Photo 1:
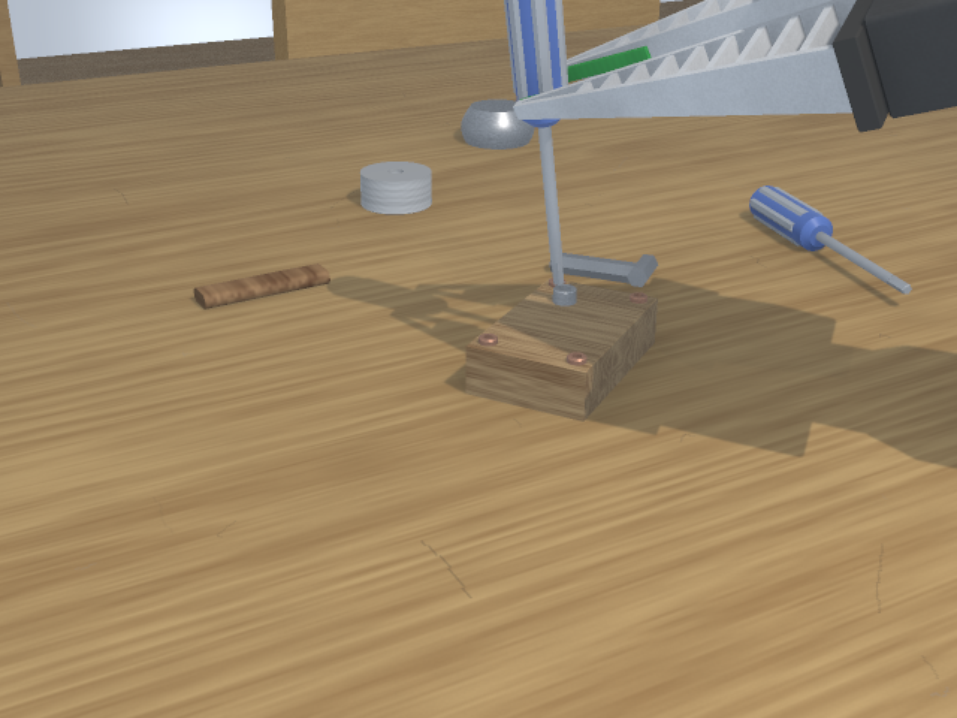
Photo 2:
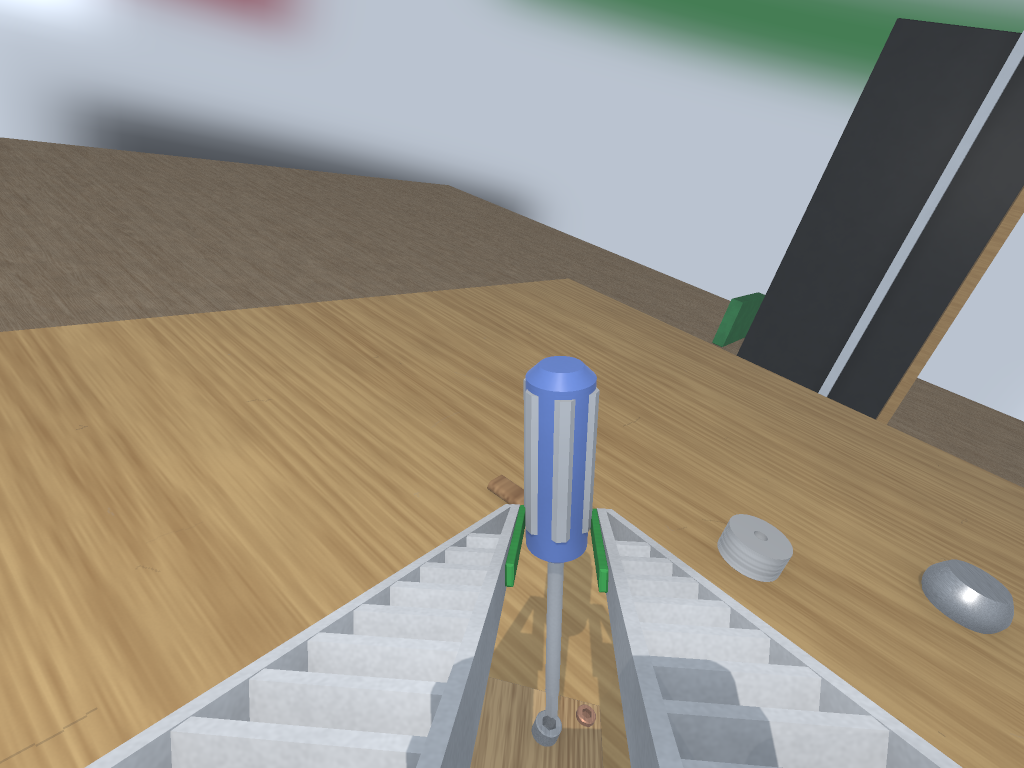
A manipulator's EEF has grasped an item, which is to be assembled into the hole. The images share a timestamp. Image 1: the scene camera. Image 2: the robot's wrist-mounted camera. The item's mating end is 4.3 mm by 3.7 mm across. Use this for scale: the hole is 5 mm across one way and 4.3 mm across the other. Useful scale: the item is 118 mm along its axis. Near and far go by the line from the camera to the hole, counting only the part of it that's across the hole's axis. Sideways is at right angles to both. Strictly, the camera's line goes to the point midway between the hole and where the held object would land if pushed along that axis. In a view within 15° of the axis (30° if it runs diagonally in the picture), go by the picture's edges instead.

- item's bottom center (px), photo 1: (558, 282)
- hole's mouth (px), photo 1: (564, 288)
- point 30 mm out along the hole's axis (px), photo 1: (568, 207)
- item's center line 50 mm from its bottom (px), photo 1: (547, 160)
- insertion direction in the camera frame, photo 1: [0.00, 0.90, 0.43]
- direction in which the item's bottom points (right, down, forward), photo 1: [0.12, 0.77, 0.63]
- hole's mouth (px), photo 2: (549, 722)
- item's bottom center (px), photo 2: (551, 712)
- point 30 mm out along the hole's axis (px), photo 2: (578, 659)
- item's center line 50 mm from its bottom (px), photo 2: (555, 591)
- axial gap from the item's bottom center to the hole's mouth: 1.5 mm
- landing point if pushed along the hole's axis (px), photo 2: (550, 714)
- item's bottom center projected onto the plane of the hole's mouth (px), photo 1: (558, 286)
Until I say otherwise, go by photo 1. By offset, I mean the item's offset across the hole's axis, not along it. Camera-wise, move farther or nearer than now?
Nearer
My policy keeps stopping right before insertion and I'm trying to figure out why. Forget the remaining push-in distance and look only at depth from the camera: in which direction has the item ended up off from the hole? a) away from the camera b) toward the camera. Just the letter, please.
a
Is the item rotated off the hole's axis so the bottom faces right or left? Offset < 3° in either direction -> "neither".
right
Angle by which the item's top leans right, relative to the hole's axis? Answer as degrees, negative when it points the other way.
-6
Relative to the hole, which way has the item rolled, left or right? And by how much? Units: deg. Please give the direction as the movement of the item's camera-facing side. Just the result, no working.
0°
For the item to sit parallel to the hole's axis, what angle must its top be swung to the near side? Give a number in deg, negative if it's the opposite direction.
-14
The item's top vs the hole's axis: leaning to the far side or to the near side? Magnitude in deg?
near side, 14°
